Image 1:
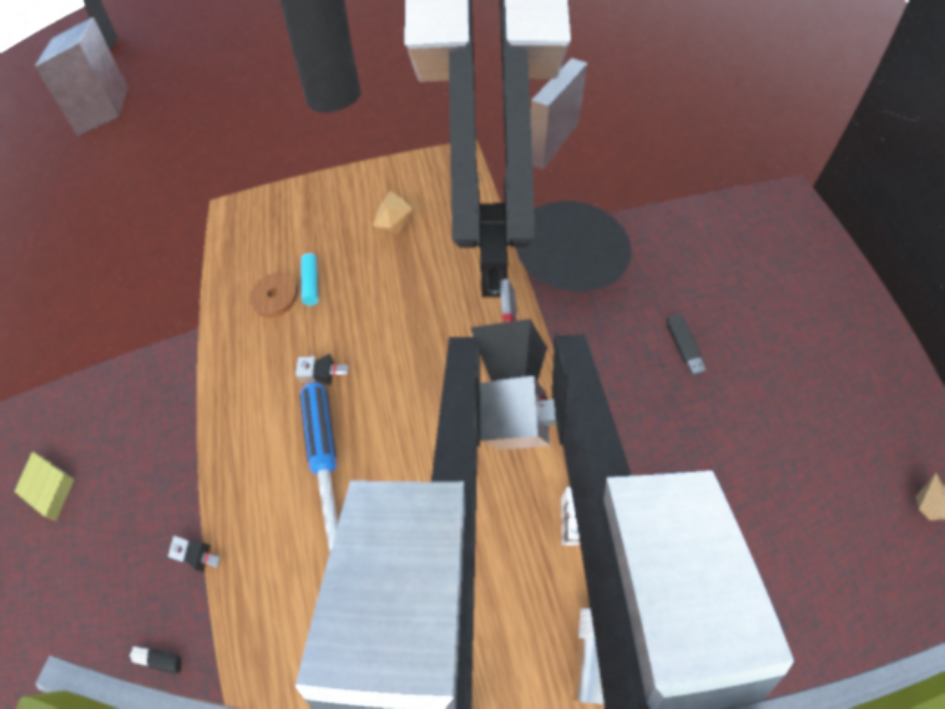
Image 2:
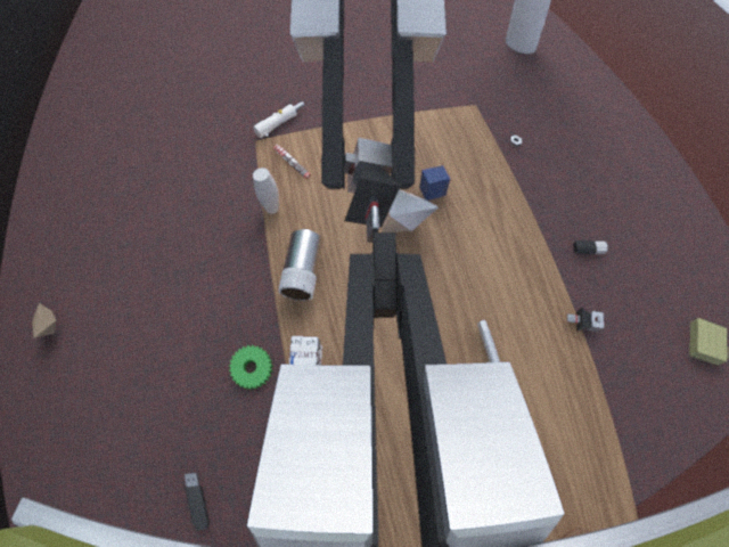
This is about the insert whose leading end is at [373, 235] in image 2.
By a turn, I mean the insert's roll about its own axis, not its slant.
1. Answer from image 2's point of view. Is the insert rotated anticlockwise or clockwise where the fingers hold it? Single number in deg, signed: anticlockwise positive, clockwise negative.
-16
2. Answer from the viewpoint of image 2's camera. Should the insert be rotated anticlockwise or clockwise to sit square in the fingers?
Anticlockwise
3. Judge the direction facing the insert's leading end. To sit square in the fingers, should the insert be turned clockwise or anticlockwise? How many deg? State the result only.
Anticlockwise, 16 degrees
